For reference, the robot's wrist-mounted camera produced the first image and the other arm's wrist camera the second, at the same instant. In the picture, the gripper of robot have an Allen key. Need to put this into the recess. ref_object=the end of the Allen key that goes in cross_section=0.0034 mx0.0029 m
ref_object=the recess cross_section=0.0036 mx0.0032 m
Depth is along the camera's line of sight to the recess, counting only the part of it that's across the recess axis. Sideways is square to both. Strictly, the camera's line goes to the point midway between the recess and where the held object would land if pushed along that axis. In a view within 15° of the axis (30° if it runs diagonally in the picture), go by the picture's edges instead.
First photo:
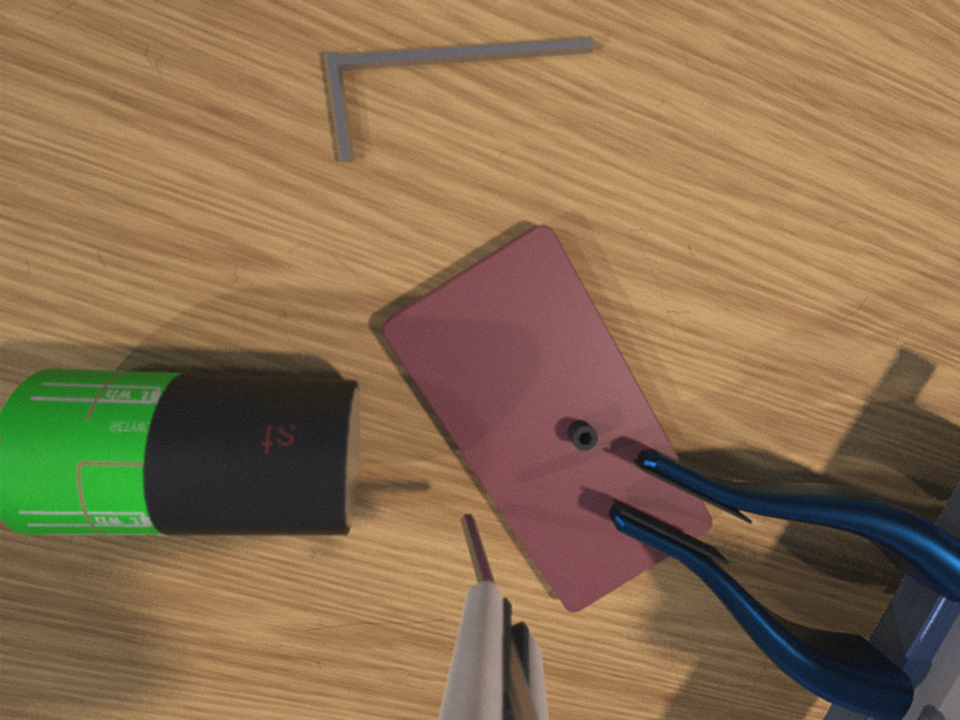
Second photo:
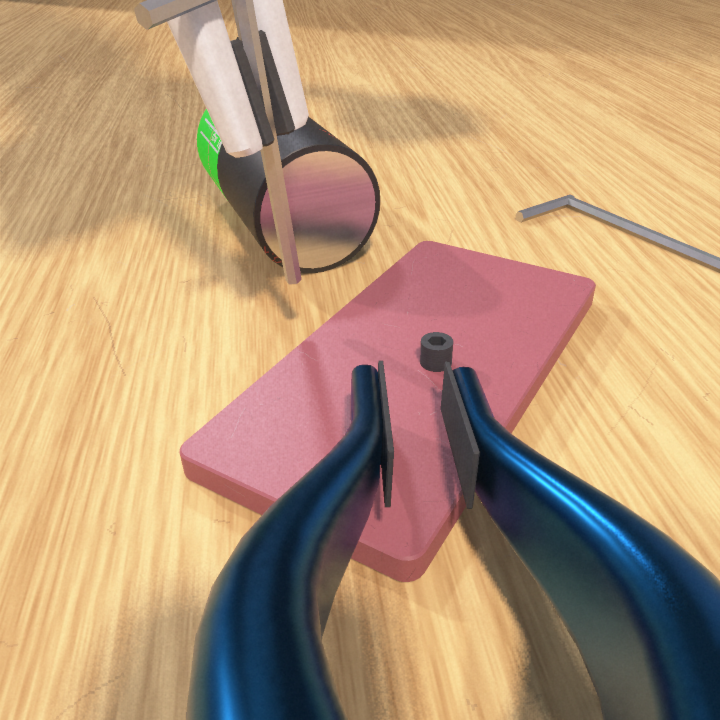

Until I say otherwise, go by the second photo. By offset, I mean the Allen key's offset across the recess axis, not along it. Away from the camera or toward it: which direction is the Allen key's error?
Away from the camera.
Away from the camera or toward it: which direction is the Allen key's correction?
Toward the camera.
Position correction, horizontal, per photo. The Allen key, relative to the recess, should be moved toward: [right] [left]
Right
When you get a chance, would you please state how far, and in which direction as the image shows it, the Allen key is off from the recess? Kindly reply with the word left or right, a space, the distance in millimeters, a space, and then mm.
left 28.2 mm
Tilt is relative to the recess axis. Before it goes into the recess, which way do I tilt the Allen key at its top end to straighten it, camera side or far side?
Far side
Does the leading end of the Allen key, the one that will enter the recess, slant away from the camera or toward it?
away
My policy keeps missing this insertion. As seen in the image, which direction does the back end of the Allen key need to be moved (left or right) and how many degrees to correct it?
Right, 4 degrees
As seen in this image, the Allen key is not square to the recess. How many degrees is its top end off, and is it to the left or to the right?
4 degrees, to the left
